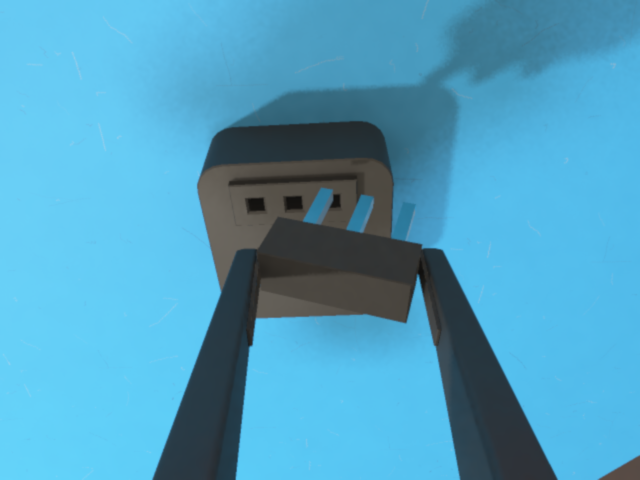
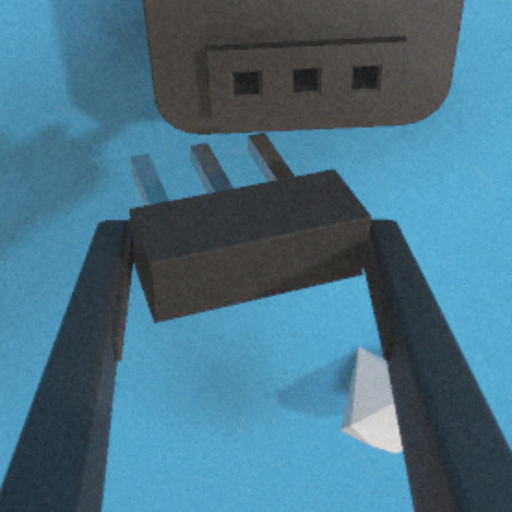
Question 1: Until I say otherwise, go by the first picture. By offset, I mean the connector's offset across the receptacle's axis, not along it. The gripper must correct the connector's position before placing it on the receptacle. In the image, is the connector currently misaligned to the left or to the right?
To the right
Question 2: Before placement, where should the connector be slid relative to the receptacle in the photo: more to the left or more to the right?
It should be slid more to the left.
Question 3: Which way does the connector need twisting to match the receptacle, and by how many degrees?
Counterclockwise, 3°
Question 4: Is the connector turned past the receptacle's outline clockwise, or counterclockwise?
clockwise
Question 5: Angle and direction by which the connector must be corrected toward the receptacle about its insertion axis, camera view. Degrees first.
3° counterclockwise
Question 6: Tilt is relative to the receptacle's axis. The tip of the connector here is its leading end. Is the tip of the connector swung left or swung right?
It's swung right.
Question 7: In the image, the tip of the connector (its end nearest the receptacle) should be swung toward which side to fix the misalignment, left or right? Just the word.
left
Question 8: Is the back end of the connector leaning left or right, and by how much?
Left, 18°
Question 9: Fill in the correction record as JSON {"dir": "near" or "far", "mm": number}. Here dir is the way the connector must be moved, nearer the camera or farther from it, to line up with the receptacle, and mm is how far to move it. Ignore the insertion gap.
{"dir": "far", "mm": 8}
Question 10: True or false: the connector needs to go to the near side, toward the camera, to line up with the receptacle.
False
